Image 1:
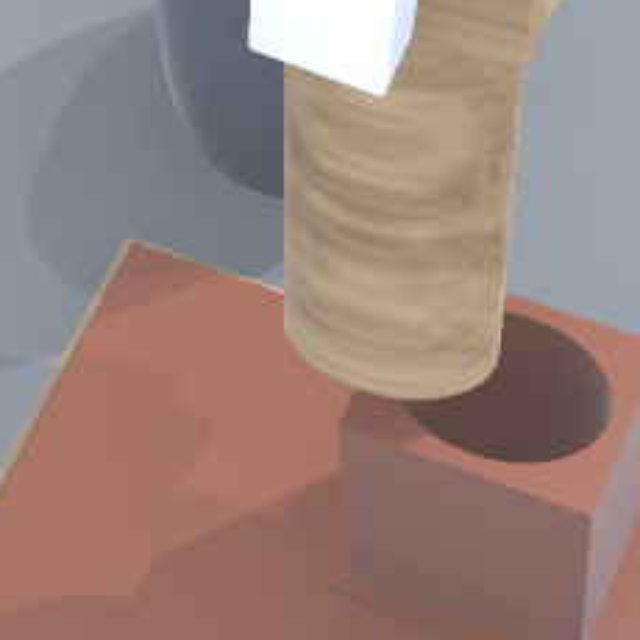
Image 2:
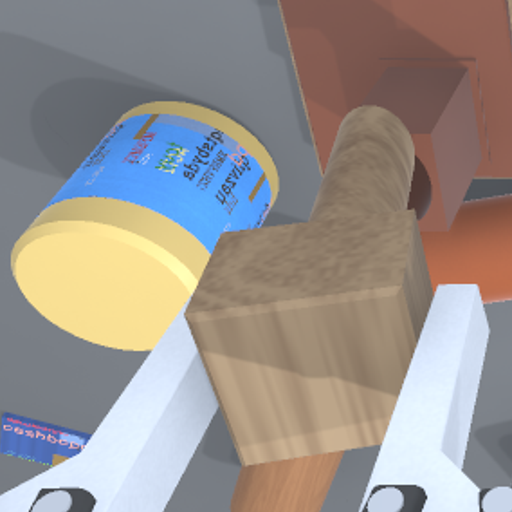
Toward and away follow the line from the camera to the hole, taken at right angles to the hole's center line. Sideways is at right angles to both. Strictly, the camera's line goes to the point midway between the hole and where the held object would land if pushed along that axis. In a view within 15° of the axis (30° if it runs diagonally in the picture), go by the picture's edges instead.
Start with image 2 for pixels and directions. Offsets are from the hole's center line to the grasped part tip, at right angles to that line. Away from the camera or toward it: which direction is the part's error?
Toward the camera.

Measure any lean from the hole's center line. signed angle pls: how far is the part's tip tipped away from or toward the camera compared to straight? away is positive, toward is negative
+8°

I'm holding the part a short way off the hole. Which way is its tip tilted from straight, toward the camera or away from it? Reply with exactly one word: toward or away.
away

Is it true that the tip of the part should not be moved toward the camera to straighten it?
No

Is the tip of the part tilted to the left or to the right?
The tip is tilted to the left.

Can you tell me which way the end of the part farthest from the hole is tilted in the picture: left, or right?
Right

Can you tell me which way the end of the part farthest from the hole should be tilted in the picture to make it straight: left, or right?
Left

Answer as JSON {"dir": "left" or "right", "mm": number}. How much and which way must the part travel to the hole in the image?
{"dir": "right", "mm": 7.4}

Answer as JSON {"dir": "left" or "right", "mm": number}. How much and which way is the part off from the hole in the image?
{"dir": "left", "mm": 7.4}

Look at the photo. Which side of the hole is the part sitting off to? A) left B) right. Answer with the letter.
A

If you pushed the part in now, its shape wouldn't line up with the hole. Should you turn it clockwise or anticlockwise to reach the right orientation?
Turn it clockwise.

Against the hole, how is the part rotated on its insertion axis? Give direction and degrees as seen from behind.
Anticlockwise 2°
